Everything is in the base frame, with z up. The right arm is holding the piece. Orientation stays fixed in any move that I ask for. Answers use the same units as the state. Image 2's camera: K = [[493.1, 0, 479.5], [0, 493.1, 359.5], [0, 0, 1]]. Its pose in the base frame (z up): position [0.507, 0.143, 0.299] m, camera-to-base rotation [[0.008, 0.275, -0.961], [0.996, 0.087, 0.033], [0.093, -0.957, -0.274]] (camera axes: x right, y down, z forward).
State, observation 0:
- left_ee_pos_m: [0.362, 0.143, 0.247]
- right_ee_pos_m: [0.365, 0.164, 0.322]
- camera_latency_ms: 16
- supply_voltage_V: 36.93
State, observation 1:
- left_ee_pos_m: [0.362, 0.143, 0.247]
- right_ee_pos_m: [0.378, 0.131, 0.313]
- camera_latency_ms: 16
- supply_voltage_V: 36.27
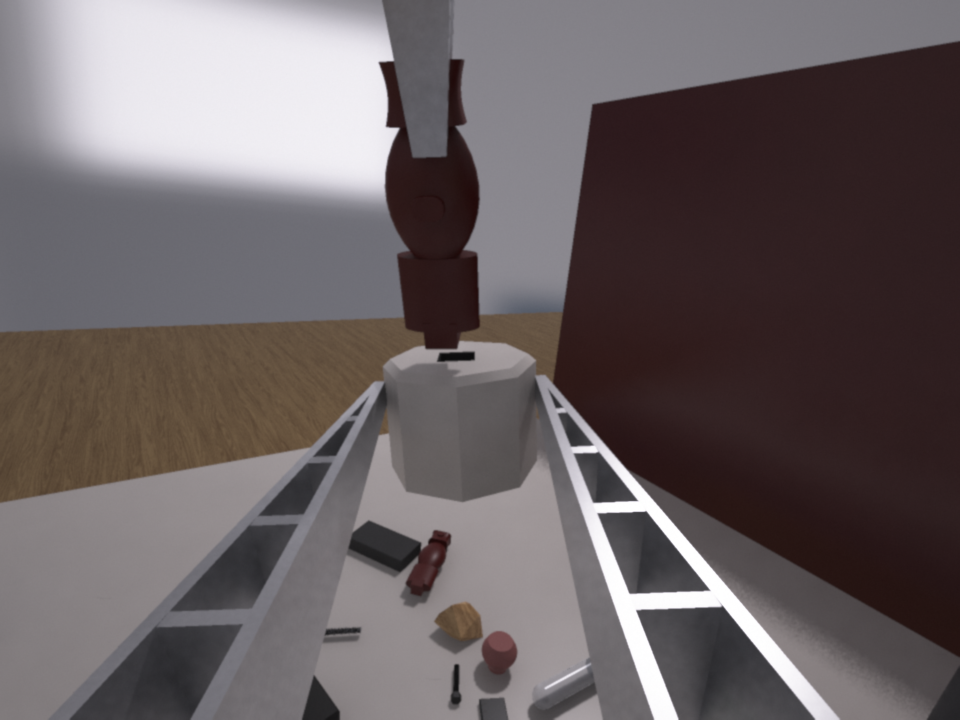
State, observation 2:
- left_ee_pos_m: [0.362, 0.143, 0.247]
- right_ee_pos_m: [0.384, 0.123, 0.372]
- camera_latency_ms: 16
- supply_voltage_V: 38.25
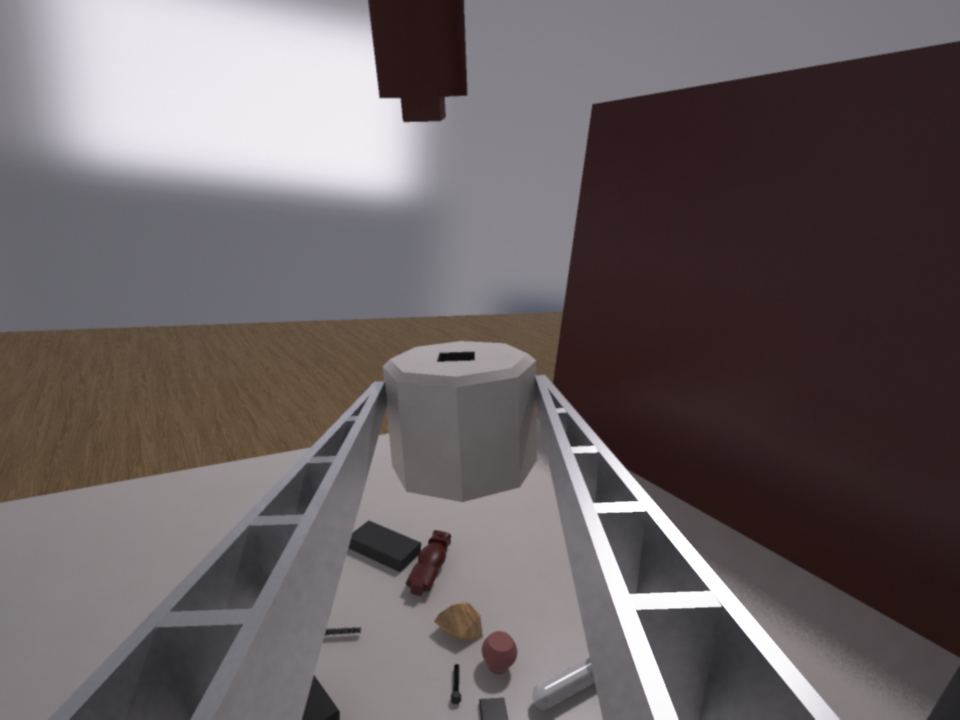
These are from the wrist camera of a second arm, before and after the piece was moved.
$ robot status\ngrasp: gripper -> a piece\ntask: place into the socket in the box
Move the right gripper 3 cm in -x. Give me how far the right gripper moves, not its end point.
[-0.030, 0.000, 0.000]
